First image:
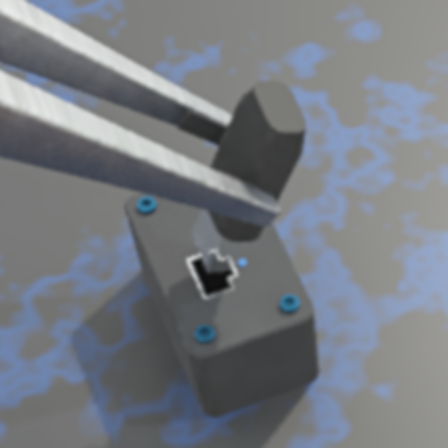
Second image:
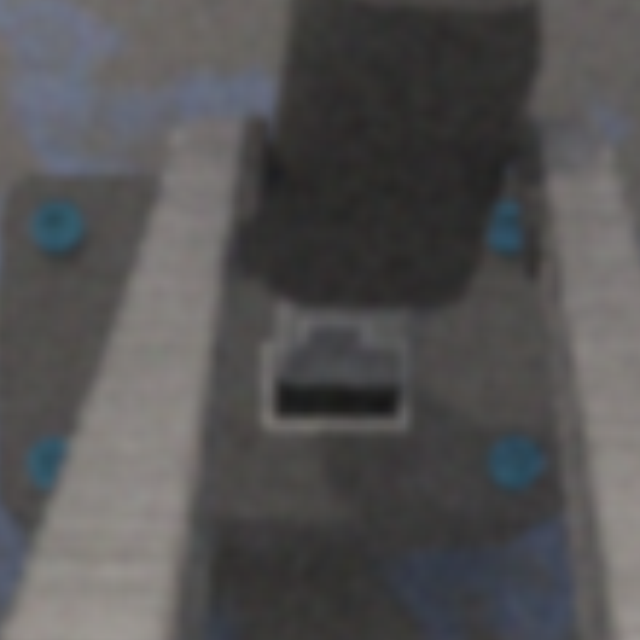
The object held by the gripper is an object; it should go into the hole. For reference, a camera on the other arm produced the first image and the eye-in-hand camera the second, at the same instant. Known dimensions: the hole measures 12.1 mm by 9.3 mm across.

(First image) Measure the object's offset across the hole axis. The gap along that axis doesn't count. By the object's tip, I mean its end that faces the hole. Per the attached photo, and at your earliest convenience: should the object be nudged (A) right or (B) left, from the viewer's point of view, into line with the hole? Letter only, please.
B
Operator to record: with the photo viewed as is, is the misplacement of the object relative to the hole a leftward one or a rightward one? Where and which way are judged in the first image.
Rightward
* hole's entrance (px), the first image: (210, 274)
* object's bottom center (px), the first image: (211, 252)
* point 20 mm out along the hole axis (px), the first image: (200, 223)
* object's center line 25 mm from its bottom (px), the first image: (243, 184)
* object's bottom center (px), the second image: (342, 355)
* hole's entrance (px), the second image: (335, 384)
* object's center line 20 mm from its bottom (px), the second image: (373, 219)
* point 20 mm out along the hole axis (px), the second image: (348, 346)
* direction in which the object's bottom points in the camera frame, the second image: [-0.15, 0.64, 0.76]
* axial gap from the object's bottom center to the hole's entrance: 8.4 mm
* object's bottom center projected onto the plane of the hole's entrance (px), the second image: (336, 370)
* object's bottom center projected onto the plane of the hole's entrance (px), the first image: (215, 272)
